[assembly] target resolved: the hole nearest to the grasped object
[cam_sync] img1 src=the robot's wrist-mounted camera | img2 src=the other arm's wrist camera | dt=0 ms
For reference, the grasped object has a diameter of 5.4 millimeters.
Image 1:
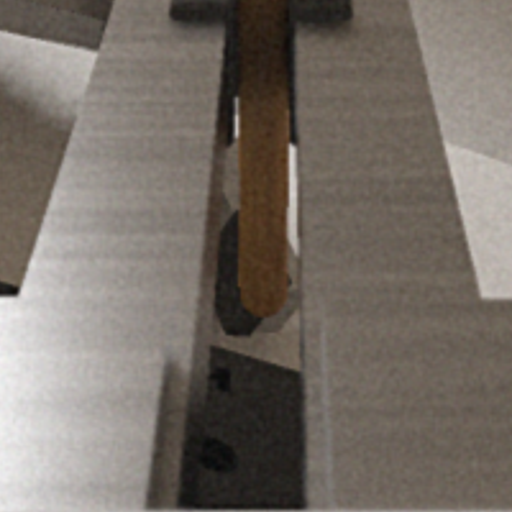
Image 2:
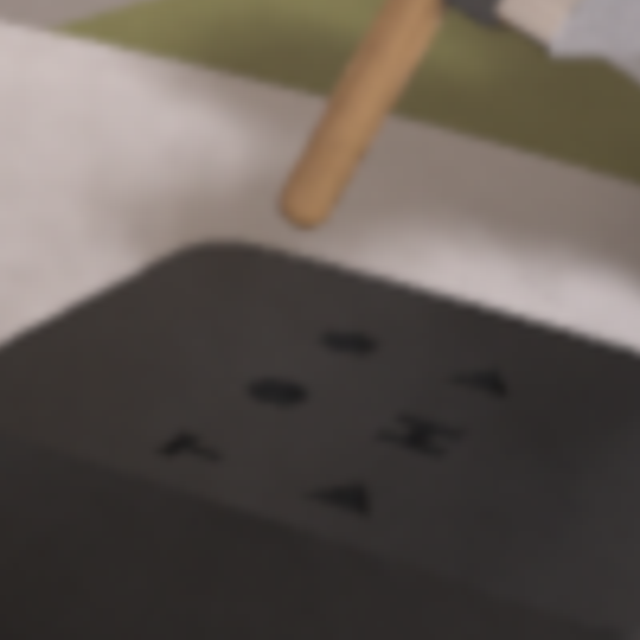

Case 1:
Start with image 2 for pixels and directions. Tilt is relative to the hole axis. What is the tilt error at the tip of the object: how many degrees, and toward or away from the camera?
2° away from the camera
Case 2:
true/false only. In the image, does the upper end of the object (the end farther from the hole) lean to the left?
false
